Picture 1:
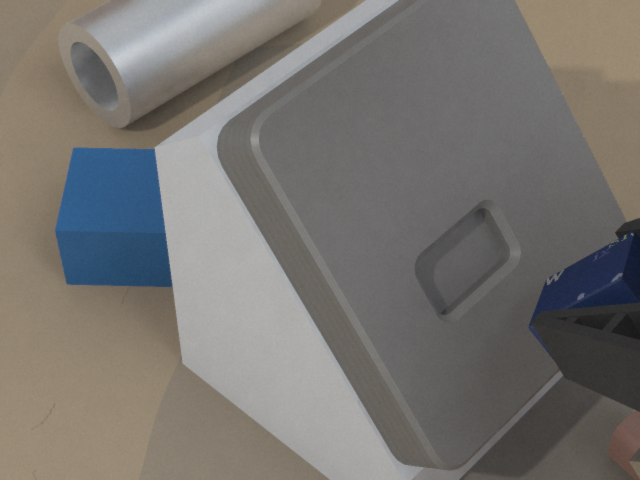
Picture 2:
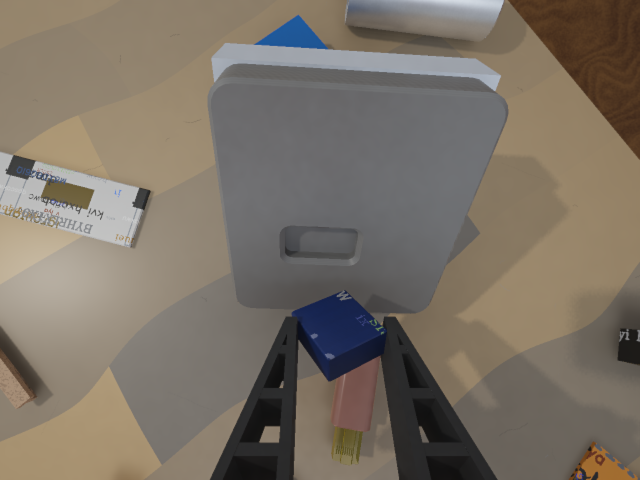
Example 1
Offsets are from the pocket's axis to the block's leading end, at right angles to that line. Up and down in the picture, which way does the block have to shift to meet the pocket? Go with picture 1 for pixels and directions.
Up
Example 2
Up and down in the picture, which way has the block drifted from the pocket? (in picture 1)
Down
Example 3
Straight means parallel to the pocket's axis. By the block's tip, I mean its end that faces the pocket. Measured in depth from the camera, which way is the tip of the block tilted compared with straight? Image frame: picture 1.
Toward the camera
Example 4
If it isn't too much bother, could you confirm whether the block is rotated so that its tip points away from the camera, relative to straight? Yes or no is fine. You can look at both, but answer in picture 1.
No
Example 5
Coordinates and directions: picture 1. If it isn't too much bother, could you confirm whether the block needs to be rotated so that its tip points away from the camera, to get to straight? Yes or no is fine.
Yes
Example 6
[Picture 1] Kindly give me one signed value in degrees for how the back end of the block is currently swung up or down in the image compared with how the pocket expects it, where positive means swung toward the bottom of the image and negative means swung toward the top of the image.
-24°
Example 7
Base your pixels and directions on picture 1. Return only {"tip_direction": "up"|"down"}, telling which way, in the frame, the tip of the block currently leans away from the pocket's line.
{"tip_direction": "down"}
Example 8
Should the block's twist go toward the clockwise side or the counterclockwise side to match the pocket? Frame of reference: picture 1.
clockwise
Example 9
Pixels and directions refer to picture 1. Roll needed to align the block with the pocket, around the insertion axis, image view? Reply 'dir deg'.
cw 3
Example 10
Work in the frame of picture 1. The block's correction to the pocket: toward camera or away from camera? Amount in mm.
Toward camera, 8.9 mm.
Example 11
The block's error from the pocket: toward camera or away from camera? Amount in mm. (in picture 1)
Away from camera, 8.9 mm.
